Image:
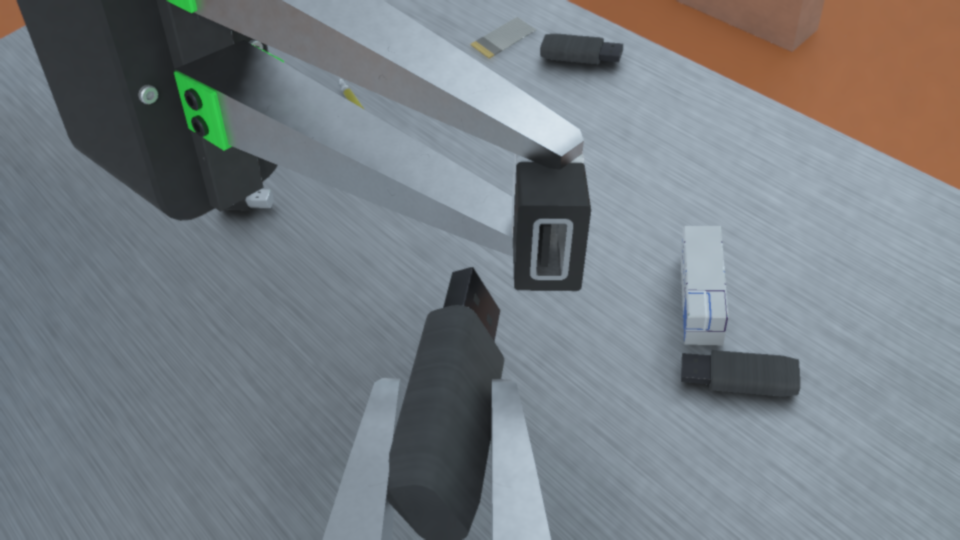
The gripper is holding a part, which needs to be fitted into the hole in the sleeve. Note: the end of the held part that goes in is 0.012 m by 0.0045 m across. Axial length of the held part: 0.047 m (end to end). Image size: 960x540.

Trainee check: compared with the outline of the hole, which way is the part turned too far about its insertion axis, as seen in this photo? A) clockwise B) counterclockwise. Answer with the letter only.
B

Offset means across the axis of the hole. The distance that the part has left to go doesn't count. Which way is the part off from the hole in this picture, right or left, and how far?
Left, 14 mm

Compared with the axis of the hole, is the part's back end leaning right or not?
No

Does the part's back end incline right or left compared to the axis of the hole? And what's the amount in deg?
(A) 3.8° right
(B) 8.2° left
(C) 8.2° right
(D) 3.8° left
B

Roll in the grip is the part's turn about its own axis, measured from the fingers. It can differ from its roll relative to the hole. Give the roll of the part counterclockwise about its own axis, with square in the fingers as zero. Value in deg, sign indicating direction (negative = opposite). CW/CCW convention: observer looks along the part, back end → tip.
+26.7

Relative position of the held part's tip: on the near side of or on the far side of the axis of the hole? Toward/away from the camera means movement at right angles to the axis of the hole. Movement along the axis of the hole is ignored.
Far side

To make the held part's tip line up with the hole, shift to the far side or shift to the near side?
Near side

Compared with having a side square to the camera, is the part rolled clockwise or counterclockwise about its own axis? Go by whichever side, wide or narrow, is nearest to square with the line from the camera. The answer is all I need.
Counterclockwise
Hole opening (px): [551, 250]
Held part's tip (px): [476, 291]
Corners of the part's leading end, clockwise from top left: [451, 271], [473, 265], [501, 310], [480, 315]
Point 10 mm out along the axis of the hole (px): [554, 288]
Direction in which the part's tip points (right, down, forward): [0.15, -0.67, 0.73]
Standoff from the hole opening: 1 mm
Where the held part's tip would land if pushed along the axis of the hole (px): [476, 288]
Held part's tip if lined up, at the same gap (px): [551, 252]
